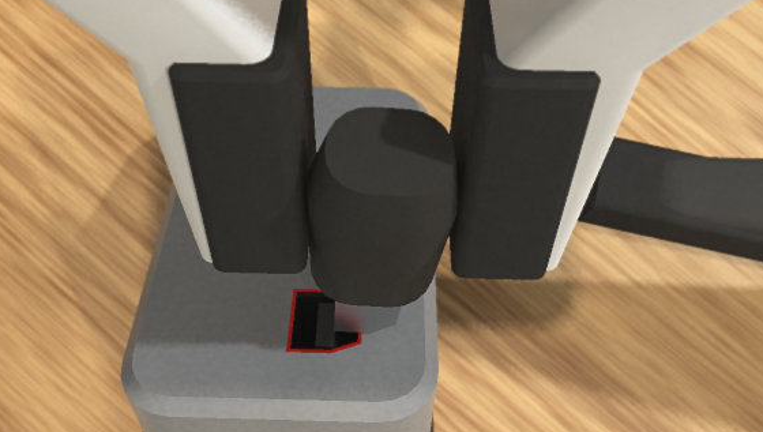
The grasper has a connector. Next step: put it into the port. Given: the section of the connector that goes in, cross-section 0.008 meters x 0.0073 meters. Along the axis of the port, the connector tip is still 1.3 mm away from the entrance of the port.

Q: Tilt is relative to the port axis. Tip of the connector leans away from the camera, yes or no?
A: Yes
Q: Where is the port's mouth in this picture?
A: (326, 320)
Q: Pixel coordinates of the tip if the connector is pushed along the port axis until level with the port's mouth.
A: (366, 307)
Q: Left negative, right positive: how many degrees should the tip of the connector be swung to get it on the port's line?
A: 2.2°
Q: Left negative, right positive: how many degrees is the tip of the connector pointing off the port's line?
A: -2.2°
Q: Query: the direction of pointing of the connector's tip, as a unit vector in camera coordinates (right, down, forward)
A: [-0.06, 0.37, 0.93]
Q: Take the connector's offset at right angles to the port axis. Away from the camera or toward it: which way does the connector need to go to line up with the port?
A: toward
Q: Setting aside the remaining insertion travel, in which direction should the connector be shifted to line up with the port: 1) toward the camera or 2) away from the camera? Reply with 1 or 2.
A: 1
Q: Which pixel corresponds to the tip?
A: (366, 301)
